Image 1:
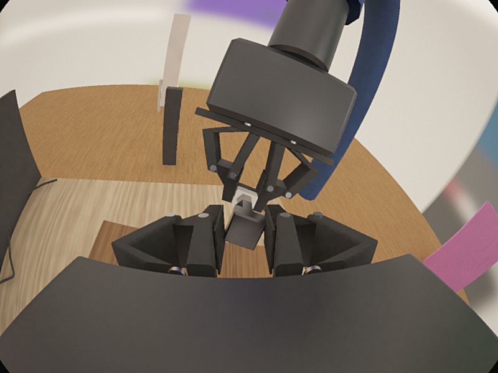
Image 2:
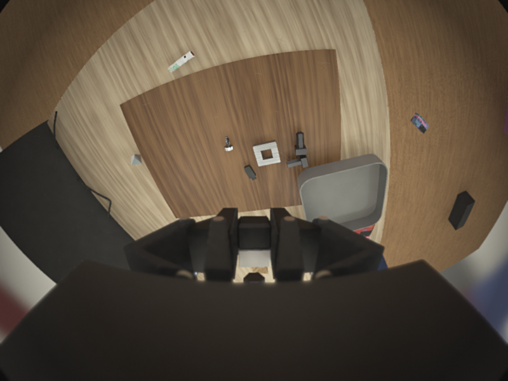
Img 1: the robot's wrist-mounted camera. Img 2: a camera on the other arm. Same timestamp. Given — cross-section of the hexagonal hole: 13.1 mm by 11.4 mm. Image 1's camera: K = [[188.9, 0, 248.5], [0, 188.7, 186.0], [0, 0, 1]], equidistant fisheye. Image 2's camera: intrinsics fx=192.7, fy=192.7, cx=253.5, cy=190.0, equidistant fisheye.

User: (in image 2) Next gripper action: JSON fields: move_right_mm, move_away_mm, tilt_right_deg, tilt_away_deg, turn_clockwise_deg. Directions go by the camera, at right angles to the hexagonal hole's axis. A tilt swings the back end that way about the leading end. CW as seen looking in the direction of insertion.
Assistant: {"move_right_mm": 0.0, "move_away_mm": 0.0, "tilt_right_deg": 0, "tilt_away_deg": 0, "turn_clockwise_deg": 0}
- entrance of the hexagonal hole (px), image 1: (244, 201)
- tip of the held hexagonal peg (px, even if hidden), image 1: (244, 207)
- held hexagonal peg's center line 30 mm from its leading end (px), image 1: (244, 227)
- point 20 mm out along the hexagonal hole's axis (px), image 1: (244, 212)
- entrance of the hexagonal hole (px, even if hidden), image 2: (254, 259)
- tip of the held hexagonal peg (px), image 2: (254, 276)
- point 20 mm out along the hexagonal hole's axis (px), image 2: (254, 287)
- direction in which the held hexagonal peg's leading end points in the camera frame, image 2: [0.00, -0.98, -0.18]
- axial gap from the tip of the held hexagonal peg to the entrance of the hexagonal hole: 12 mm
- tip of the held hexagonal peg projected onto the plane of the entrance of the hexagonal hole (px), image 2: (254, 259)
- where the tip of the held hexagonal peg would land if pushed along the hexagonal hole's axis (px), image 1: (244, 201)
